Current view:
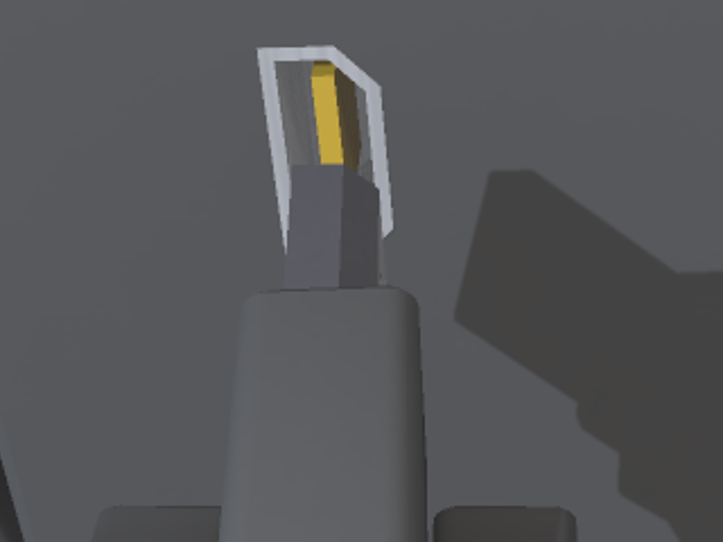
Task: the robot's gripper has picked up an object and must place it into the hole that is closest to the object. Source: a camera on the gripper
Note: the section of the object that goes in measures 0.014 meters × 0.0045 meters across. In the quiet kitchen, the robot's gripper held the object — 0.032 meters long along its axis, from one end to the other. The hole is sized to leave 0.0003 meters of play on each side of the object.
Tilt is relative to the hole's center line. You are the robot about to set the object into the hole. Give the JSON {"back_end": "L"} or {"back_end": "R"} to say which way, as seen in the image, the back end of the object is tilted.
{"back_end": "R"}

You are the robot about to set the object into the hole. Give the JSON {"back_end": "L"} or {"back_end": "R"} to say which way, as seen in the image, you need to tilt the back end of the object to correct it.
{"back_end": "L"}

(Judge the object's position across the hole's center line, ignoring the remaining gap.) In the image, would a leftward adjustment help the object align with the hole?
Yes

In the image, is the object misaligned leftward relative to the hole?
No

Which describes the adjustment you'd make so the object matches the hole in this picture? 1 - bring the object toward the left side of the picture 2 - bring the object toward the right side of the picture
1

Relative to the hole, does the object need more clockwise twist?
No.

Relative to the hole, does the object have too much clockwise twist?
Yes.

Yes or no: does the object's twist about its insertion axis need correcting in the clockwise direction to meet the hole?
No

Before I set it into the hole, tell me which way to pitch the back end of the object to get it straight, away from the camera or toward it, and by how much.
Toward the camera by 9°

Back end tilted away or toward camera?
away
